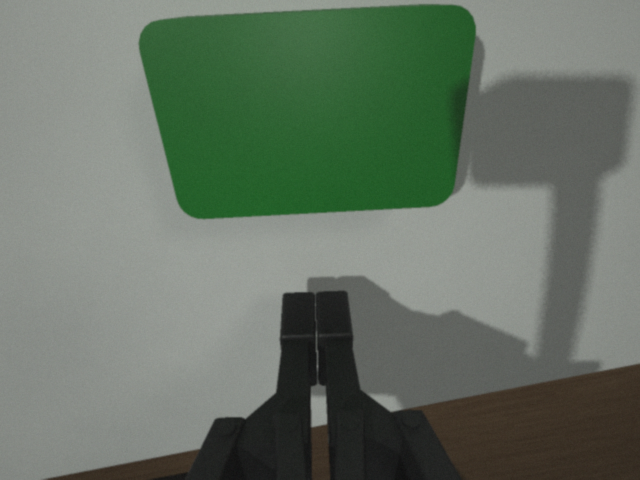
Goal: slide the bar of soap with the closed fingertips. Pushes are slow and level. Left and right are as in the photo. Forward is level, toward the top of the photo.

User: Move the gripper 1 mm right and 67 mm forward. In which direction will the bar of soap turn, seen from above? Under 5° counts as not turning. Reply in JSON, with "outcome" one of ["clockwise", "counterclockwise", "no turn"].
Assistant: {"outcome": "no turn"}

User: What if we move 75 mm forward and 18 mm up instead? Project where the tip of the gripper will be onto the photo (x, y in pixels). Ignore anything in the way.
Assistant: [315, 122]

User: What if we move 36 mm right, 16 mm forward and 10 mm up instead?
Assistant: [426, 298]
